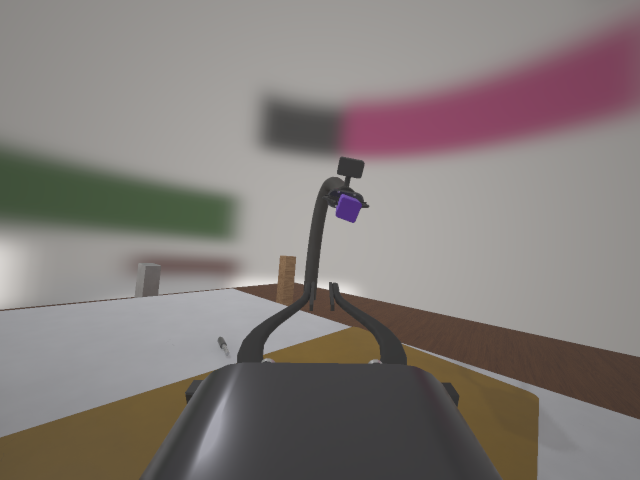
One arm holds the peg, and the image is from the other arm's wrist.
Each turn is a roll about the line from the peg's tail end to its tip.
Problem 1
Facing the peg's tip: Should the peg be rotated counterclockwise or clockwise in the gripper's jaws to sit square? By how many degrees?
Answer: 9° counterclockwise

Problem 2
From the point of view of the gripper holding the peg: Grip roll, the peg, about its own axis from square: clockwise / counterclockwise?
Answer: Counterclockwise
